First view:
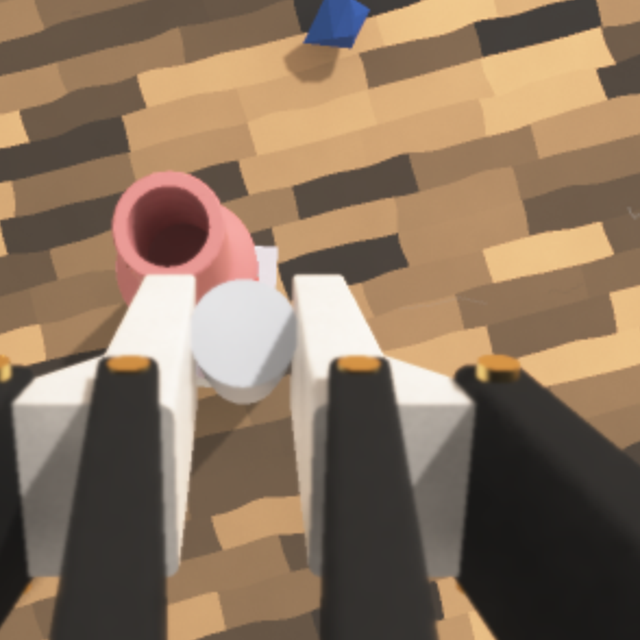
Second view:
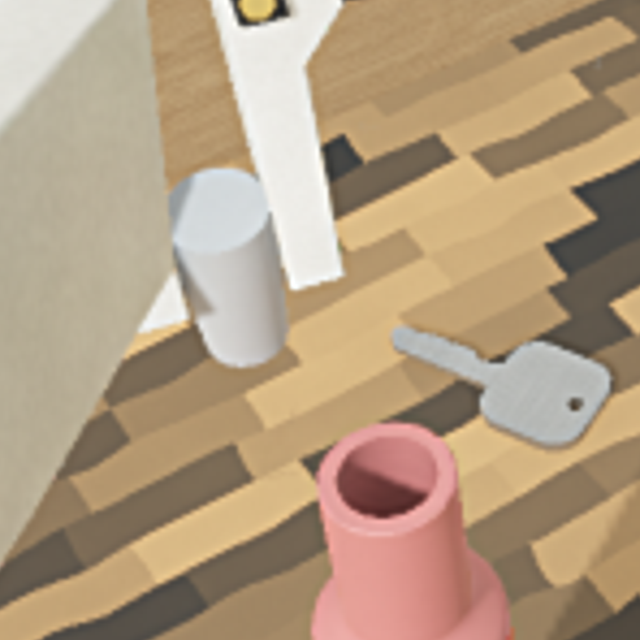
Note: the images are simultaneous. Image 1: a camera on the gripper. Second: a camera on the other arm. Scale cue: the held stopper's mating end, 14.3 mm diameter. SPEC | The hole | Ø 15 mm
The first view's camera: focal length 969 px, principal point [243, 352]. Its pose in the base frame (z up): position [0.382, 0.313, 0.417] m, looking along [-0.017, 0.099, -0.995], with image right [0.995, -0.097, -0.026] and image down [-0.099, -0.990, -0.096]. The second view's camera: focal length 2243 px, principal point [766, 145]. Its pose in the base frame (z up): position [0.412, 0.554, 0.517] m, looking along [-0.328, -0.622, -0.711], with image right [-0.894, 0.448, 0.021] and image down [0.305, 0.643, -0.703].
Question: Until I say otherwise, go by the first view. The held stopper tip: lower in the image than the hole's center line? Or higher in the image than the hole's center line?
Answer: lower
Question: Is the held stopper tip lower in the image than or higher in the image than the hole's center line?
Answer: lower
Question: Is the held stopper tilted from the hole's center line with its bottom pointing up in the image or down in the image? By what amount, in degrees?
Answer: 5 degrees down
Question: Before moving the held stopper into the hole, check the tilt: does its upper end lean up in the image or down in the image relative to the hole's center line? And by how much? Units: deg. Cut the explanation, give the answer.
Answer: 5 degrees up
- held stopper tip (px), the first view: [243, 367]
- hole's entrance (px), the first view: [168, 226]
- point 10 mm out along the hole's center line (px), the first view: [162, 213]
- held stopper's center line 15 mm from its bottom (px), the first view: [243, 351]
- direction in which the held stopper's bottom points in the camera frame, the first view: [0.00, 0.18, 0.98]
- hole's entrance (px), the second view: [387, 476]
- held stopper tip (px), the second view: [247, 332]
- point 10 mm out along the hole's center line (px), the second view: [380, 435]
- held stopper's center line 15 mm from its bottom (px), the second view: [231, 273]
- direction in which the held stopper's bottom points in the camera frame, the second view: [-0.03, 0.64, 0.77]
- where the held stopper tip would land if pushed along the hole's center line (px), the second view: [256, 370]
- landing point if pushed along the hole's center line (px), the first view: [245, 371]
